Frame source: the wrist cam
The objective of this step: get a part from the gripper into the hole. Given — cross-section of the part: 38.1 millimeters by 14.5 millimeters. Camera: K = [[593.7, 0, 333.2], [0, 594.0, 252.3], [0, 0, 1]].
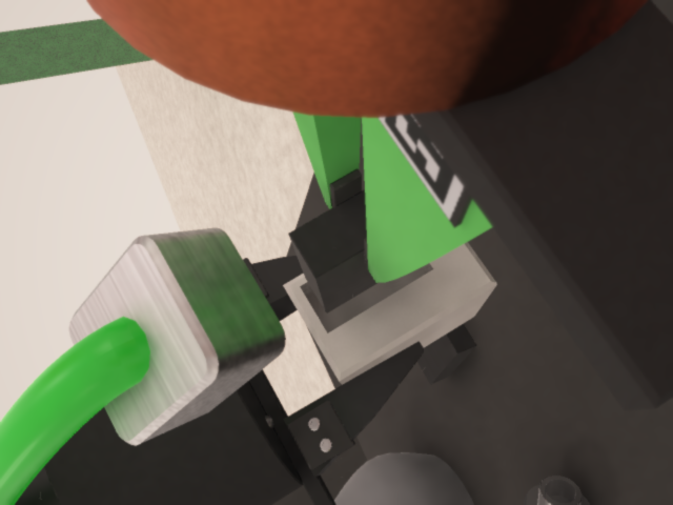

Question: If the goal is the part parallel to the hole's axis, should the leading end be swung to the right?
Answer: Yes

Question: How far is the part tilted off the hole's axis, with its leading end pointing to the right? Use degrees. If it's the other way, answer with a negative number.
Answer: -2

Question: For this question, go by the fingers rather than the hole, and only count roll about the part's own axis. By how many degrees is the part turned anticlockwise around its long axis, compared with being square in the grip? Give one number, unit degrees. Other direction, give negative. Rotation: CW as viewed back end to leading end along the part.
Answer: 0

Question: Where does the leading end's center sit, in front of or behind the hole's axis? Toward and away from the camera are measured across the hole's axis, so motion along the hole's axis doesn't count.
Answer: Behind

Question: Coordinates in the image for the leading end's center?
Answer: [363, 268]

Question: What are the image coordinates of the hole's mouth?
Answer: [366, 277]

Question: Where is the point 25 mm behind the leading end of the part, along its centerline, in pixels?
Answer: [363, 247]

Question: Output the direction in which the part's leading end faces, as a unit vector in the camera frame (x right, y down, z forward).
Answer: [0.05, 0.28, 0.96]

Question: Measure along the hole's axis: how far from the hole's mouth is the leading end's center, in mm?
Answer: Hard to tell from nearly end-on: roughly 0 to 16 mm. A look from the side would help.

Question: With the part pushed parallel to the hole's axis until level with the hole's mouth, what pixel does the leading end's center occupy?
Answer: [363, 270]

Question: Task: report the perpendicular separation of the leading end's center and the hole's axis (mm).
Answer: 2.9
